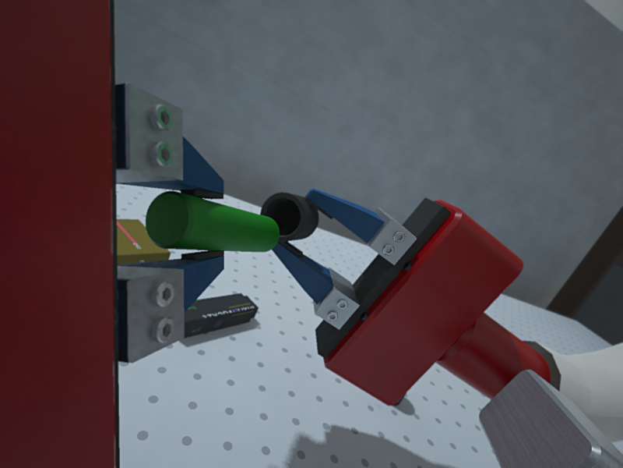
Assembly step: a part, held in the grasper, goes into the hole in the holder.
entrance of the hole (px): [282, 216]
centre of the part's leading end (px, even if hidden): [263, 234]
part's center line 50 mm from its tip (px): [198, 224]
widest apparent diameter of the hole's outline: 38 px
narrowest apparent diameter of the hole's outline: 35 px
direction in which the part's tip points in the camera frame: [0.30, 0.07, 0.95]
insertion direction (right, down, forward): [0.29, -0.02, 0.96]
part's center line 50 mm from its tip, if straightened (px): [199, 238]
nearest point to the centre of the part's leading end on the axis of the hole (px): [279, 216]
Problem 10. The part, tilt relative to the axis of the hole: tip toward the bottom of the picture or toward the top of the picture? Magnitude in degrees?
down, 5°
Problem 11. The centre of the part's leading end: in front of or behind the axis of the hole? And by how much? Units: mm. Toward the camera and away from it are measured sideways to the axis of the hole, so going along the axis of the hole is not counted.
behind, 8.3 mm
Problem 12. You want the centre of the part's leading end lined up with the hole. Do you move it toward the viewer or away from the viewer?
toward
